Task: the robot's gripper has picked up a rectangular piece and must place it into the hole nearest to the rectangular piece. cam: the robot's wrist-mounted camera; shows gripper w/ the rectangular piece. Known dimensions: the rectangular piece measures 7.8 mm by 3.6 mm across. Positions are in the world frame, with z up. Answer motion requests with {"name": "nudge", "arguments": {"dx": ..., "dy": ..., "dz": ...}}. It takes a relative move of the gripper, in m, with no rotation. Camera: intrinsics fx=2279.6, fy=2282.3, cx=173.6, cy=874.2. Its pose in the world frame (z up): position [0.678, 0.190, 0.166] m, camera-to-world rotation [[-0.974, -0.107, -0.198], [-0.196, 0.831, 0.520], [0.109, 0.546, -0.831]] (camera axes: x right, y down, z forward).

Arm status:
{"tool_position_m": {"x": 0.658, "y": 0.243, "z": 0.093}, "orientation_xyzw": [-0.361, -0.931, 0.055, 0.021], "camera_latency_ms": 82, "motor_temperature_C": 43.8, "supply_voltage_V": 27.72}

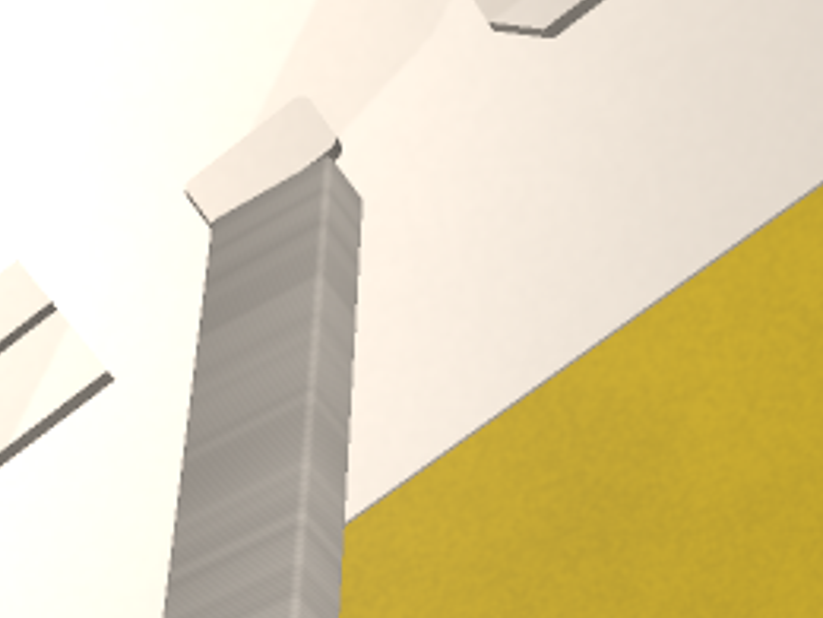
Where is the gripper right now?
{"x": 0.658, "y": 0.243, "z": 0.093}
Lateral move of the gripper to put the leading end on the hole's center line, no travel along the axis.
{"name": "nudge", "arguments": {"dx": 0.001, "dy": -0.001, "dz": 0.000}}
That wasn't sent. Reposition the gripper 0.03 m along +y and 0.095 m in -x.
{"name": "nudge", "arguments": {"dx": -0.095, "dy": 0.030, "dz": 0.000}}
